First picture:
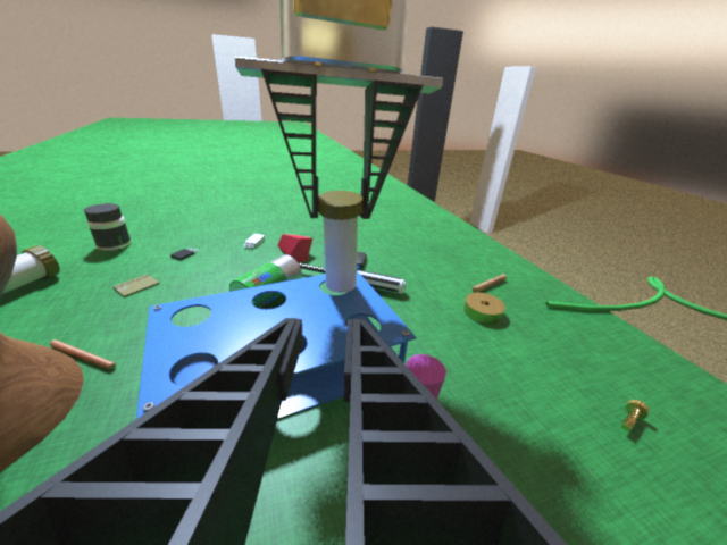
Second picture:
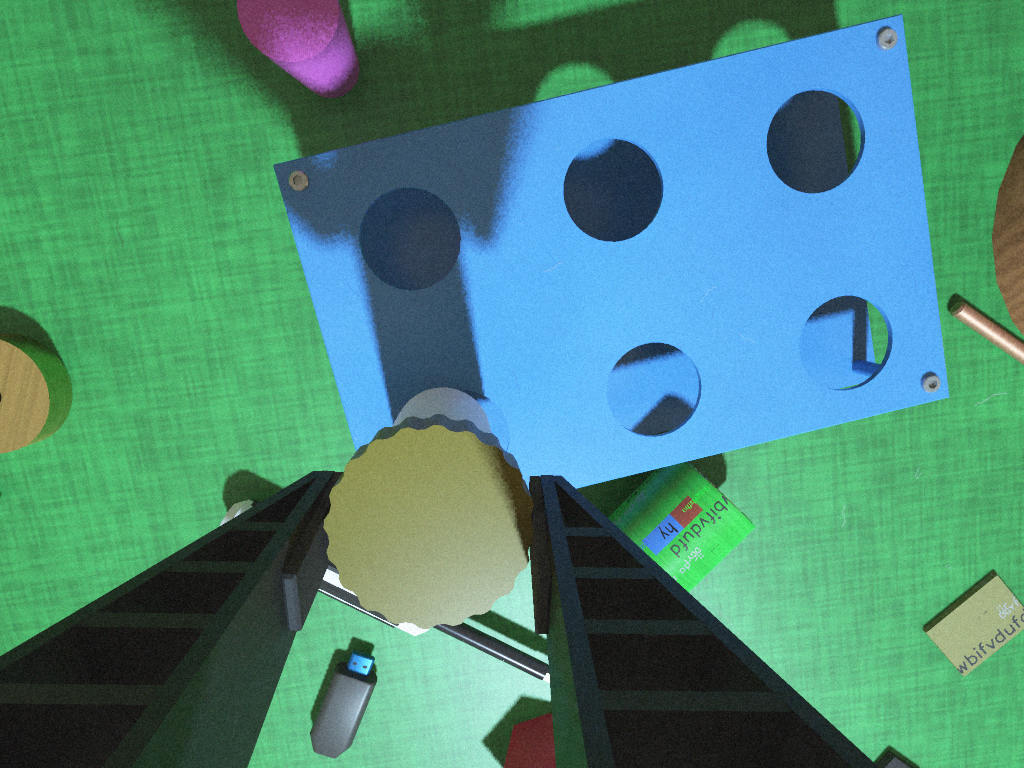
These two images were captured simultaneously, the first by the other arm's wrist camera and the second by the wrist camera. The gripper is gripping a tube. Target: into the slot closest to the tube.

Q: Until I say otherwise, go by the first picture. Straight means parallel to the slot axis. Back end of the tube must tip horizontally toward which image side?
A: Right

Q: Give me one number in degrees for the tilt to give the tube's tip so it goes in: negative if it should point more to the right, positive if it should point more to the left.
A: +2°

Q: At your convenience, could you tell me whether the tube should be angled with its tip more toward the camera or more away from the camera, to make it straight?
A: Toward

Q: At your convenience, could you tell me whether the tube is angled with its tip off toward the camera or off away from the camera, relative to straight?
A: Away

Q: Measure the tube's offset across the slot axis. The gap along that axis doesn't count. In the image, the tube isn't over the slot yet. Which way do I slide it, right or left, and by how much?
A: Left, 5 mm

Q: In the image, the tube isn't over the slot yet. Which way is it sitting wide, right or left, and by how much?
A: Right, 5 mm

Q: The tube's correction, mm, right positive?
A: -5 mm

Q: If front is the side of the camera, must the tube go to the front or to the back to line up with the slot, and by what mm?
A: To the back, 1 mm.

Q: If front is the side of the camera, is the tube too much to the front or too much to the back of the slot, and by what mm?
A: Too much to the front, 1 mm.
